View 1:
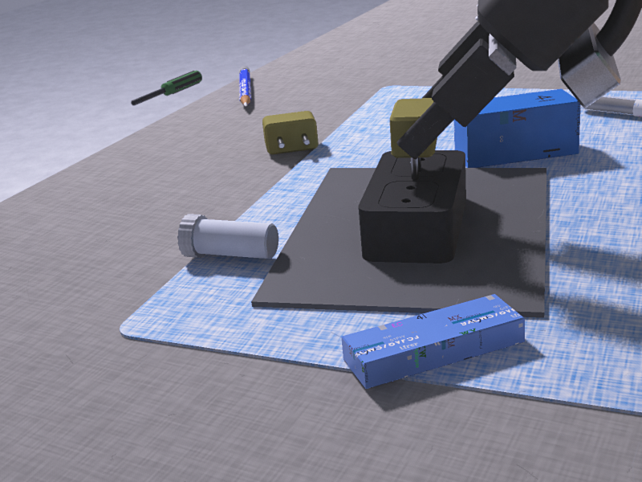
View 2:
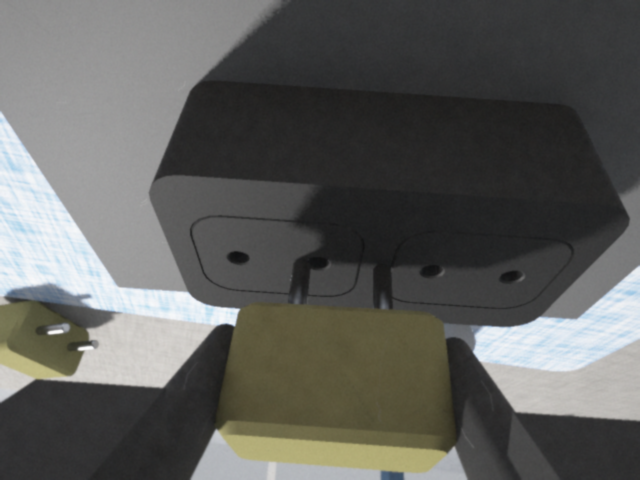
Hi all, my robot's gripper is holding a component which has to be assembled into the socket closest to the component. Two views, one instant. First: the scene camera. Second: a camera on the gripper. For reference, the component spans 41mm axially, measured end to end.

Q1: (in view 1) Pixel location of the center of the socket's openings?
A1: [419, 164]

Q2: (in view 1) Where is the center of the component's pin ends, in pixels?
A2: [416, 173]

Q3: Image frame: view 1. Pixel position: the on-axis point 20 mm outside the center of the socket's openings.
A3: [417, 133]

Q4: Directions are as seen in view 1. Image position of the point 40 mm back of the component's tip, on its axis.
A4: [413, 108]

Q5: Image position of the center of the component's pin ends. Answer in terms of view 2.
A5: [341, 266]

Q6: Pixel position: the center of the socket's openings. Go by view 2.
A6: [278, 261]

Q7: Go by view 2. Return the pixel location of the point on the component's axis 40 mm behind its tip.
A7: [332, 450]

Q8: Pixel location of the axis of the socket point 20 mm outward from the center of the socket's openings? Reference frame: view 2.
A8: [267, 340]

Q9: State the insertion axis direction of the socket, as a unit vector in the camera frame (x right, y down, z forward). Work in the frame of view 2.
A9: [0.06, -0.80, 0.60]

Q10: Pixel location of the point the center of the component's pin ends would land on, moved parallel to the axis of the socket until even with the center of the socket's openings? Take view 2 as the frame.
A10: [341, 264]

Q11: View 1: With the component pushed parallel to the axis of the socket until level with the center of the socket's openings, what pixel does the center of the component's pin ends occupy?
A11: [416, 173]

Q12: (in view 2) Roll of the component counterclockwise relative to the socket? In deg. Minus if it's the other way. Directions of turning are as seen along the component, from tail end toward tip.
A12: +3.1

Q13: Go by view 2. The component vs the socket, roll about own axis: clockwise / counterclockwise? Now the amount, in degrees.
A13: Counterclockwise, 3.1 deg

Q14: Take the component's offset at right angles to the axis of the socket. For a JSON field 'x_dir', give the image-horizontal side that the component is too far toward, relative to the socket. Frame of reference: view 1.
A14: left

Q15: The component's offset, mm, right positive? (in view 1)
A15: -2 mm
